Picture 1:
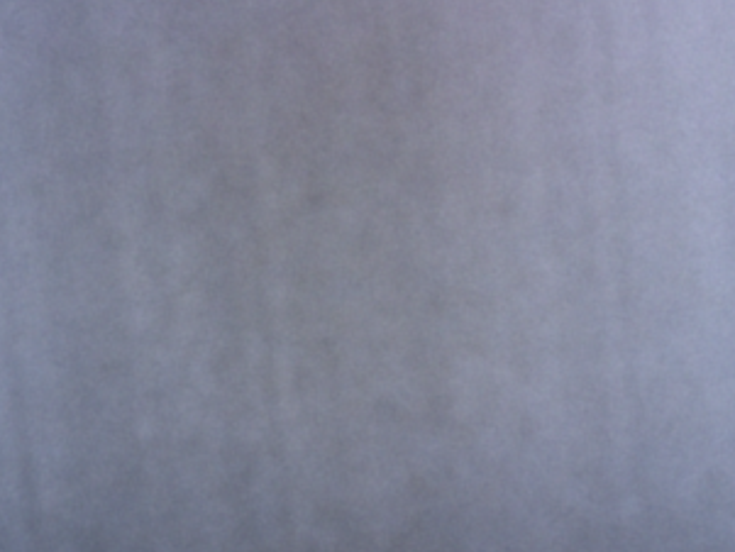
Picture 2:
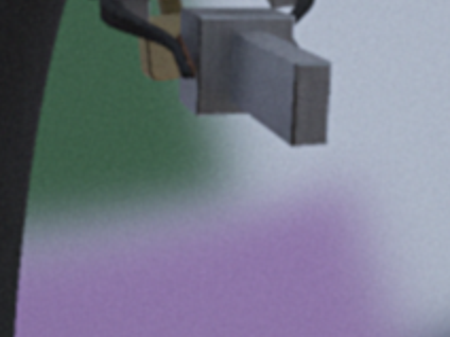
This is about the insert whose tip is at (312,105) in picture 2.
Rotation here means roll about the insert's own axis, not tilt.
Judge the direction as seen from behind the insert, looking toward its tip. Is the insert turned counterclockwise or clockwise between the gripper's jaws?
counterclockwise
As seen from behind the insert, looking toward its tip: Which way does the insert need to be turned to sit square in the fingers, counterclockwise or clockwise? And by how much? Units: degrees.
clockwise, 5.6°
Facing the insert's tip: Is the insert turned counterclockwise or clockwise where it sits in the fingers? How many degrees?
clockwise, 5.6°
